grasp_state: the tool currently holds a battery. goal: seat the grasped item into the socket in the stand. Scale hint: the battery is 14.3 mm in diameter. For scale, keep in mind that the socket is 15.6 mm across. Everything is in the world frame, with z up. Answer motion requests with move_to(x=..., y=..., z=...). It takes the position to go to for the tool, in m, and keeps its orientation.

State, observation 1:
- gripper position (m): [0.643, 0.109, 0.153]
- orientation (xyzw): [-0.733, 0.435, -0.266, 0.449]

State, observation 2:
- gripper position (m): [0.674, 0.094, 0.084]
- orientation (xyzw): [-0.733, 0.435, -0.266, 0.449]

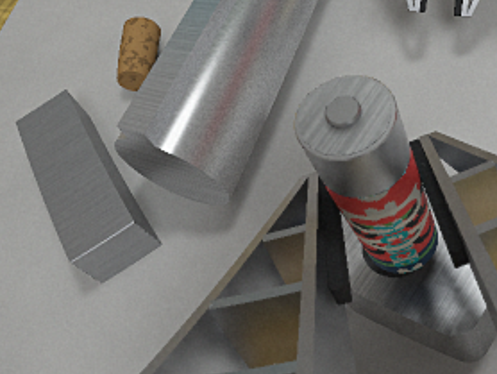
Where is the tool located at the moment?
[0.674, 0.094, 0.084]
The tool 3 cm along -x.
move_to(x=0.644, y=0.094, z=0.084)
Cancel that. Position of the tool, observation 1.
[0.643, 0.109, 0.153]
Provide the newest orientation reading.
[-0.733, 0.435, -0.266, 0.449]
